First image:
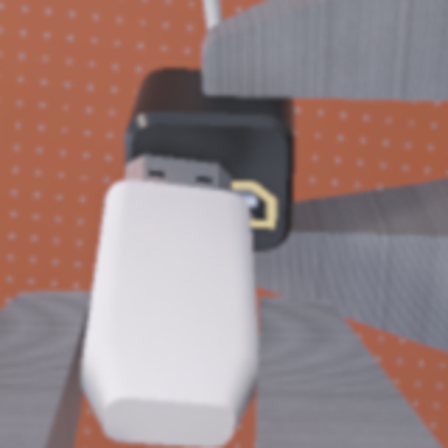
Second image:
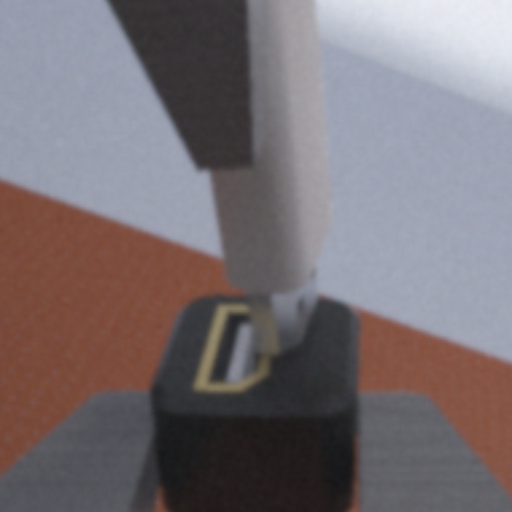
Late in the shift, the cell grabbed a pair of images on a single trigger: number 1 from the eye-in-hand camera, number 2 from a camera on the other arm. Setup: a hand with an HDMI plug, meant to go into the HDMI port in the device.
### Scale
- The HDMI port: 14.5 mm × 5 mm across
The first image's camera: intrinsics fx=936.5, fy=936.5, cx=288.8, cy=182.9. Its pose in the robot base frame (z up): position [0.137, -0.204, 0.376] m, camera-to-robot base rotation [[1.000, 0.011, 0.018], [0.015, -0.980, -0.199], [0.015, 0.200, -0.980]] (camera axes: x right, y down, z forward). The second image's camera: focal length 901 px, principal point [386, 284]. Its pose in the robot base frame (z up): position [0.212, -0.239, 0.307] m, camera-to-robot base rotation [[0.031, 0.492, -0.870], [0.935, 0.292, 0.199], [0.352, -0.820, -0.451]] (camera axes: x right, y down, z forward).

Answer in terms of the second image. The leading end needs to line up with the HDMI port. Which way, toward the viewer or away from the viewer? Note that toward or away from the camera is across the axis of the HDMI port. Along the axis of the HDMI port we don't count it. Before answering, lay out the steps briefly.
The second image: leading end at [290, 318], HDMI port at [240, 345]
The first image: leading end at [179, 172], HDMI port at [215, 203]
Let g be the gap along the axis, d the offset away from the second image's camera, and s the offset to the right in the second image
s ≈ 5.7 mm
In the second image it looks 2.8 mm out along the axis: 0.84 g + 0.55 d - 0.02 s = 2.8
In the first image it looks -5.2 mm across the axis (right is positive): -0.98 d - 0.22 s = -5.2
Solving: g = 0.8 mm, d = 4.0 mm
Answer: toward
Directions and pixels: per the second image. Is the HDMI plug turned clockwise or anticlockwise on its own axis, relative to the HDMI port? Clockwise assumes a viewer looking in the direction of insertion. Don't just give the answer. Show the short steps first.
Across its leading end, its midline runs from [271, 317] to [310, 319]
Matched to the HDMI port, that would run from [271, 318] to [310, 317]
So it's rolled about 9° clockwise
Answer: clockwise
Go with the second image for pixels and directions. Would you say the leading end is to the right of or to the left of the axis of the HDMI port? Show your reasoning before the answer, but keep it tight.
Leading end at [290, 318], HDMI port at [240, 345]
Gap along the axis ≈ 0.8 mm
Pushed straight in, it lands at [290, 324]
Its miss has a component of 51.4 px to the right
Scale that way ≈ 9.0 px/mm
Offset = 51.4 / 9.0 = 5.7 mm
Answer: right
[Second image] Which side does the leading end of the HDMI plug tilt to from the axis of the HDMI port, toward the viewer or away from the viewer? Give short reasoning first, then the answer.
Leading end at [290, 318]
20 mm back along its center line: [272, 158]
If it were straight, that would be at [287, 153]
The difference has a component of 4.2 px toward the viewer
At about 3.61 px/mm, that's 4.2 / 3.61 = 1.2 mm
Its tail end leans asin(1.2 / 20) = 3° that way, so its leading end points away from the viewer
Answer: away
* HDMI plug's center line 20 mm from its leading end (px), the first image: [175, 268]
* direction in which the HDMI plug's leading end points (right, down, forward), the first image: [-0.07, -0.56, 0.82]
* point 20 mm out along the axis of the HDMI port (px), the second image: [231, 176]
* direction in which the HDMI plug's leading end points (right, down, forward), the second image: [0.04, 0.83, 0.55]
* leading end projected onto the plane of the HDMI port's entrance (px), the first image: [179, 169]
